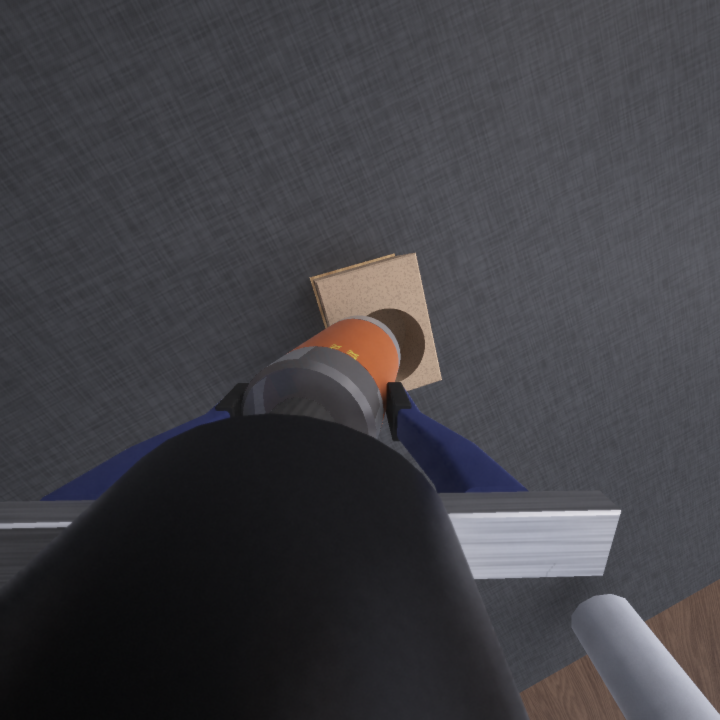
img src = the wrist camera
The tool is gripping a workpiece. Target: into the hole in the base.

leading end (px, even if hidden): (360, 354)
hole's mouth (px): (387, 347)
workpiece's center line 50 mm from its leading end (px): (334, 388)
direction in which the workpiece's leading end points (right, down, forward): [0.20, -0.28, 0.94]
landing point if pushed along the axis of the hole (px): (357, 351)
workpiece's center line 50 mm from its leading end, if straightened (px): (381, 385)
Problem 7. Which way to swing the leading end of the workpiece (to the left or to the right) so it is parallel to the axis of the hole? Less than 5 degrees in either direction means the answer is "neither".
left
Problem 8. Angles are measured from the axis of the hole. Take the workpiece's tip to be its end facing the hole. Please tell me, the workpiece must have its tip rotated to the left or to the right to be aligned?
To the left.
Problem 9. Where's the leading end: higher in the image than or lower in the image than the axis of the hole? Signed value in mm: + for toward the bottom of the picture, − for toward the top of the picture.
1.3
